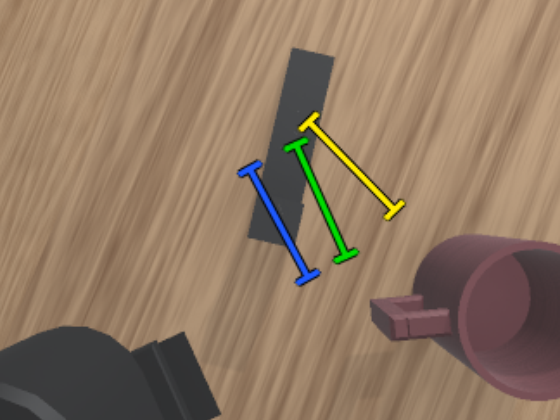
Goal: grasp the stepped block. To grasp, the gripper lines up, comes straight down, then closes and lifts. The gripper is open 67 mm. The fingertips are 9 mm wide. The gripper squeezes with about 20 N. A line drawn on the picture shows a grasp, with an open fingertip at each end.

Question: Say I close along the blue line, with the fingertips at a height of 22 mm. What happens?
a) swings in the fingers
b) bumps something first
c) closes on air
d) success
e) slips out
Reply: d
